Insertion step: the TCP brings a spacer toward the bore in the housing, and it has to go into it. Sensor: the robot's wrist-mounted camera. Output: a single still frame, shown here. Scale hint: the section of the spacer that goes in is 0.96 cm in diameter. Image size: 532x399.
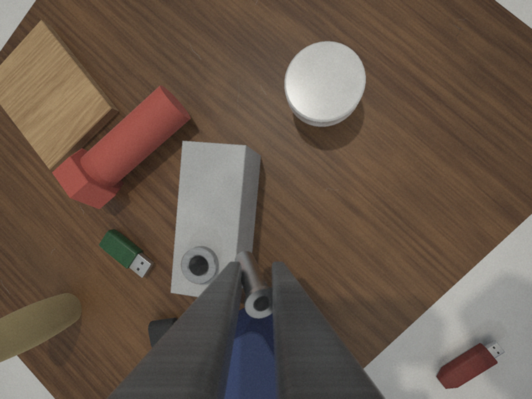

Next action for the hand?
Swing the spacer's rear end 24° to the left and 16° toward the top of the picture, pivoting on its tip. Move the spacer 25.3 mm to the left and 5.1 mm toward the bottom of the picture. Then slide it straight in.
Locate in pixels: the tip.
(244, 259)
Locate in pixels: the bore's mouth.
(197, 266)
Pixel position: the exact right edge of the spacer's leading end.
(254, 258)
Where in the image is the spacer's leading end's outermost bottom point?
(243, 268)
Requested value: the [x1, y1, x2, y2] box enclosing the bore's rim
[188, 255, 207, 276]
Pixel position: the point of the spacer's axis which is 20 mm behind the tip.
(253, 283)
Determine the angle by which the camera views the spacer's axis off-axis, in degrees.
32
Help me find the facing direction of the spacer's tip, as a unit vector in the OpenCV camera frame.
[-0.27, -0.31, 0.91]
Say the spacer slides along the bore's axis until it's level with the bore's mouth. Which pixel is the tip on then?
(246, 257)
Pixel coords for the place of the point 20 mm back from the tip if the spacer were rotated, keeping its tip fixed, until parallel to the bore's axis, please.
(233, 271)
